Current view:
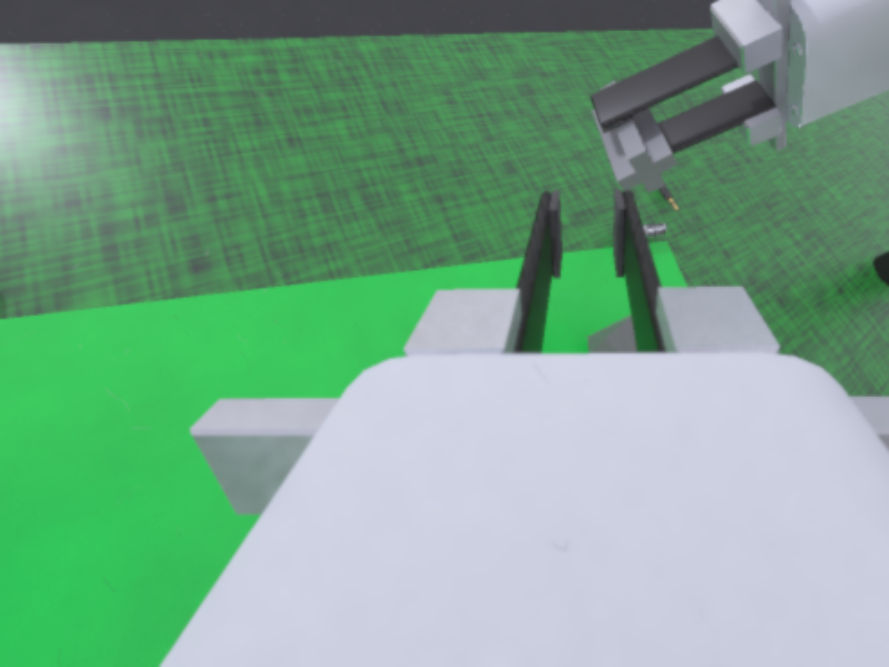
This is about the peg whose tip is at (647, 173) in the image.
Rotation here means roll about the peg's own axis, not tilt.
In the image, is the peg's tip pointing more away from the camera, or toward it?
toward
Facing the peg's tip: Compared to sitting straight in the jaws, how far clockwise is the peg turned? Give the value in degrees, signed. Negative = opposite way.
-6
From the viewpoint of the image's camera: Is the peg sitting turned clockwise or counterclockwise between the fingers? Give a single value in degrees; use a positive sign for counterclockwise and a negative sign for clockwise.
6
